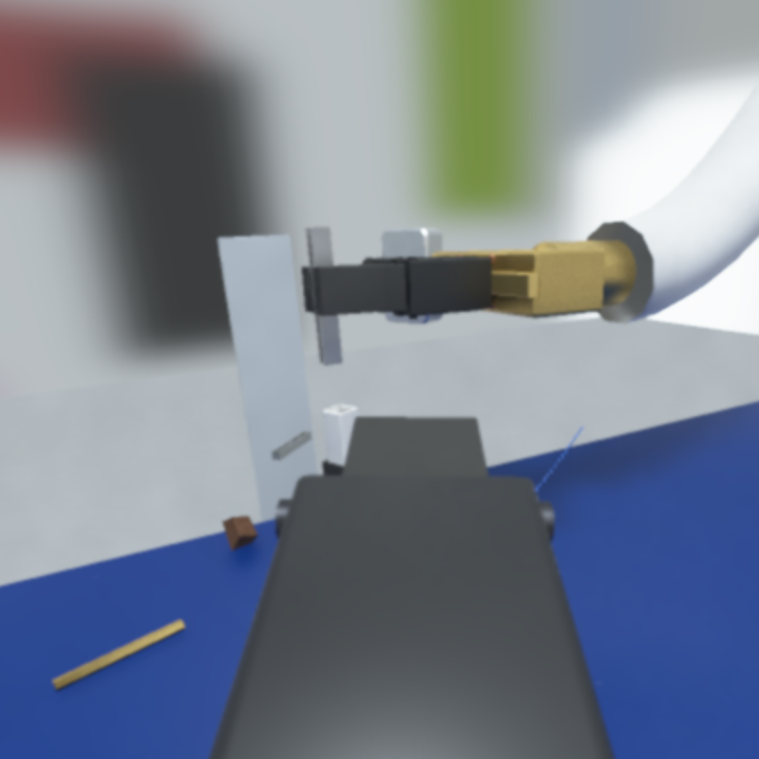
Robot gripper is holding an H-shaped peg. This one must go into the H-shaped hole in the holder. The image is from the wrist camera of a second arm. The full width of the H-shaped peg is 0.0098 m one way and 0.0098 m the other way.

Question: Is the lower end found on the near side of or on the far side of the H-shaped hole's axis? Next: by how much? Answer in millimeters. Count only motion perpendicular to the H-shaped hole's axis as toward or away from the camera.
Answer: Hard to tell from this view: somewhere between 2 mm to the far side and 16 mm to the far side. A closer look or another angle would help.
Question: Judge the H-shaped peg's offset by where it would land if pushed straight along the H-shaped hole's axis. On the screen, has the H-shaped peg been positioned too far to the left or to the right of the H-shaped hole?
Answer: It has been positioned too far to the left.
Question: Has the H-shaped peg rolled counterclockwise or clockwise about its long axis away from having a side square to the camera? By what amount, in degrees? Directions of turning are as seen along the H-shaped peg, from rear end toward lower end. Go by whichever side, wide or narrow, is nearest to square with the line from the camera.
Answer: Hard to tell from this view: somewhere between 5 deg counterclockwise and 51 deg counterclockwise. I'd look again from closer, or from another side.
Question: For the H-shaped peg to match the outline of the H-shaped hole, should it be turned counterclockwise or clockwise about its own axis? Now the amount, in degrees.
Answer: Can't tell exactly from this view: probably between 5 deg clockwise and 41 deg counterclockwise. I'd look again from closer, or from another side.
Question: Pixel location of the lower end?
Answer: (331,363)
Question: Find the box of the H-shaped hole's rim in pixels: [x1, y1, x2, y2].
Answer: [326, 405, 353, 412]
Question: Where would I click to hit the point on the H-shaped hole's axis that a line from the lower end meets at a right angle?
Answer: (335,365)
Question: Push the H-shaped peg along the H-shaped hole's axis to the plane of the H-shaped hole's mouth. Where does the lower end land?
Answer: (335,405)
